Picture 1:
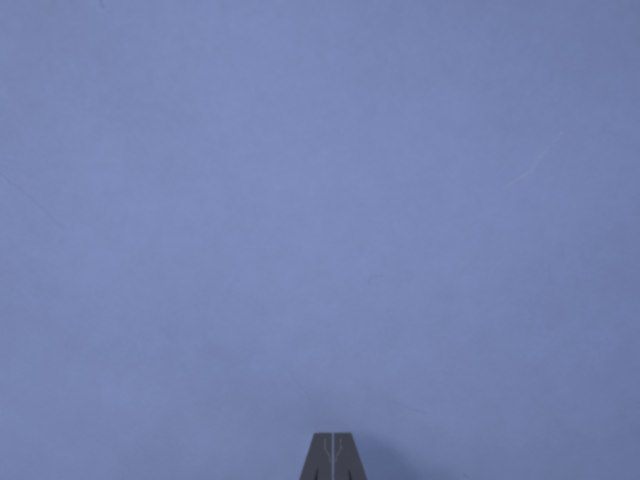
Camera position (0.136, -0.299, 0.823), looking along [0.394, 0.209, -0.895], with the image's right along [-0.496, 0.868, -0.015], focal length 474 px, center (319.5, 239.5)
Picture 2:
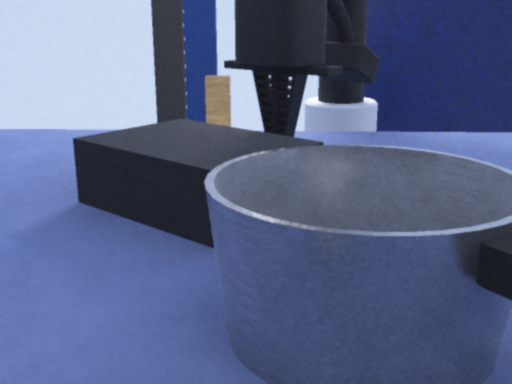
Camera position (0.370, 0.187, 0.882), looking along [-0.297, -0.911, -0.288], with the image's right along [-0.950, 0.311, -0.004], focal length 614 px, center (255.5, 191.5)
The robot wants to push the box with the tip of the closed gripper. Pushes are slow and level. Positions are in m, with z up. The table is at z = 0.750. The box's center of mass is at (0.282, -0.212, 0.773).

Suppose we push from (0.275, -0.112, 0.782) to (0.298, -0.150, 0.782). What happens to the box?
It slides, and turns clockwise by about 10° (seen from above).
